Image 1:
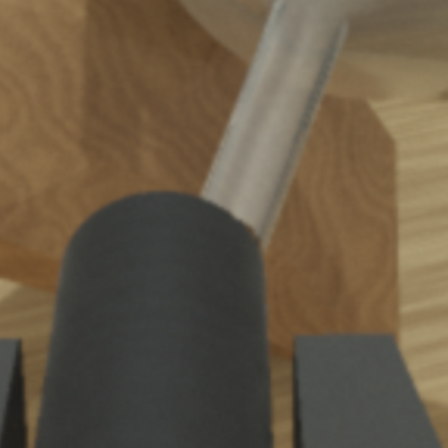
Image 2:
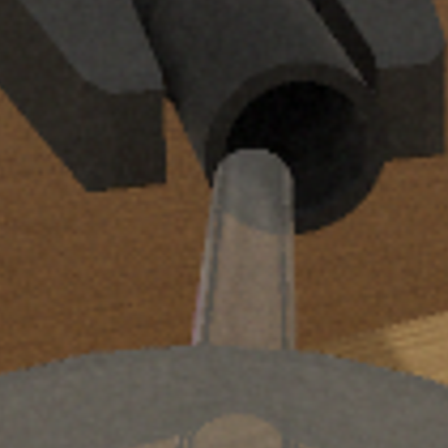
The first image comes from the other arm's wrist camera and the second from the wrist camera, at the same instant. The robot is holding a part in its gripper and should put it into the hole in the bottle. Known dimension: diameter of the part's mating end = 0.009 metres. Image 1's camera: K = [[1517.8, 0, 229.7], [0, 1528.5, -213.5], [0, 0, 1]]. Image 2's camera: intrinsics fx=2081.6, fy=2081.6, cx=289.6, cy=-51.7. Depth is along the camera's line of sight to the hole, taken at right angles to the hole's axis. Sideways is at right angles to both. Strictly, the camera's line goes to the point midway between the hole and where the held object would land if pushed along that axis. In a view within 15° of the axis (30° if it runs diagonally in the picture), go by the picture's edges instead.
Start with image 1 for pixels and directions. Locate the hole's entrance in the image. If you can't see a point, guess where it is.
(162, 278)
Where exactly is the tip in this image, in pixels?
(223, 248)
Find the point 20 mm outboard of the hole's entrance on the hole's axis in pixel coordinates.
(169, 147)
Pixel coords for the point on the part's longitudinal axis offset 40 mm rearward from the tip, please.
(302, 39)
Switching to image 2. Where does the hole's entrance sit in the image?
(296, 149)
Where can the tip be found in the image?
(252, 183)
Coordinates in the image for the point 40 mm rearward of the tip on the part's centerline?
(239, 425)
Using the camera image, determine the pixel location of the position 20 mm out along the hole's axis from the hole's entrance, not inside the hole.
(349, 242)
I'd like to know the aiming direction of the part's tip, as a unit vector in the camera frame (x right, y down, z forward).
[0.01, -0.34, 0.94]
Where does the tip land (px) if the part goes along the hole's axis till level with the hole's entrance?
(241, 161)
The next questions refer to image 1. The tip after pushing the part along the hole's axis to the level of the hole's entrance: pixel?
(224, 284)
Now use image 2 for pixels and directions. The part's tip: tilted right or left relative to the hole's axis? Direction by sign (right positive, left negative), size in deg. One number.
12.6
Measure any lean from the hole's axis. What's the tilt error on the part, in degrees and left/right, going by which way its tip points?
12.6° right
